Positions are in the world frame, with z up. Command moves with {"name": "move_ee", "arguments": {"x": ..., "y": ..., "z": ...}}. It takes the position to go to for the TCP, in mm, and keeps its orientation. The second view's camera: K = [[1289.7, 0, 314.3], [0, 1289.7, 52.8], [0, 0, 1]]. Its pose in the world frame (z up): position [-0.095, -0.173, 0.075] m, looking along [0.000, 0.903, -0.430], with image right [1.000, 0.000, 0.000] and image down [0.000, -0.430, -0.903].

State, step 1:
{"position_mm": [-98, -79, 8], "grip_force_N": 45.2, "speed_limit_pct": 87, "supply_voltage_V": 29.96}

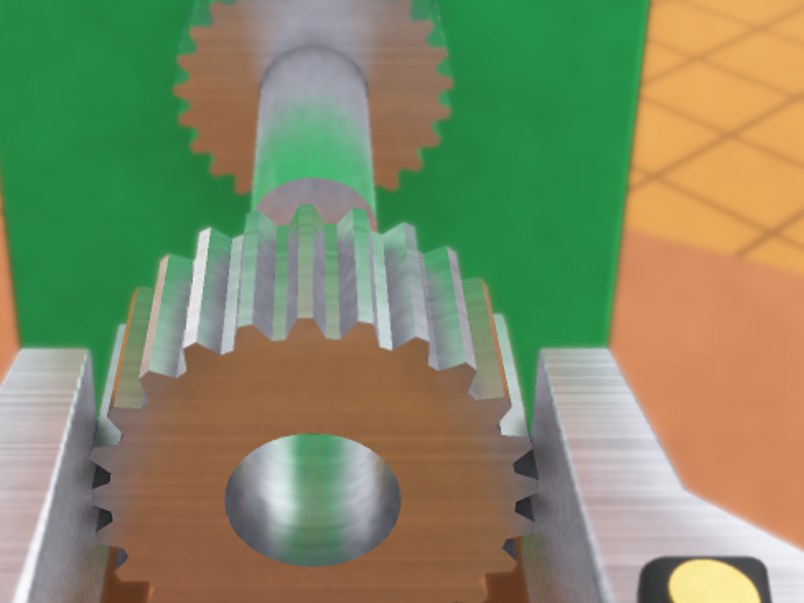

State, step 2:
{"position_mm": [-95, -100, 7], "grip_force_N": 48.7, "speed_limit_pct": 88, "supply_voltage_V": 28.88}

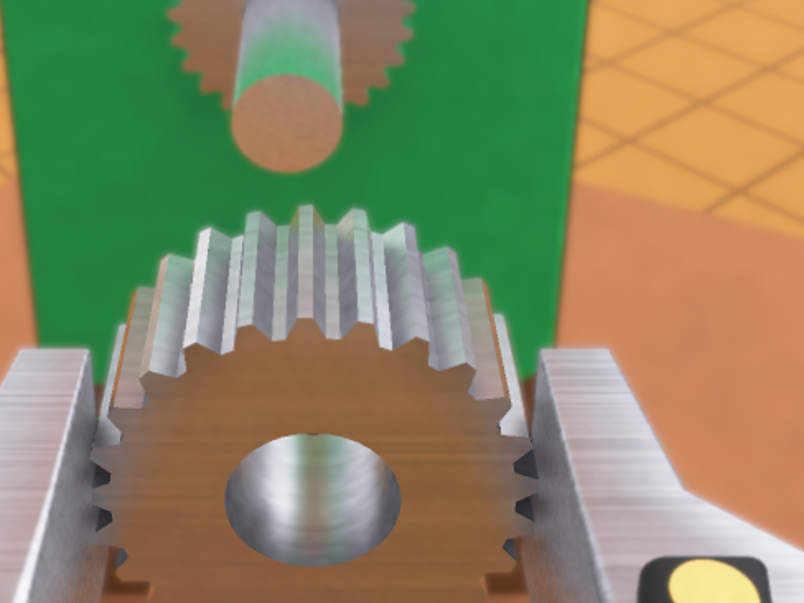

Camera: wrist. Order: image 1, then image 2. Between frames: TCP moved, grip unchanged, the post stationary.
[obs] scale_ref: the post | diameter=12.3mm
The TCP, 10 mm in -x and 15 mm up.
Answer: {"name": "move_ee", "arguments": {"x": -105, "y": -100, "z": 22}}
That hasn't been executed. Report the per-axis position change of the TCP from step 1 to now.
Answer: [3, -21, -1]
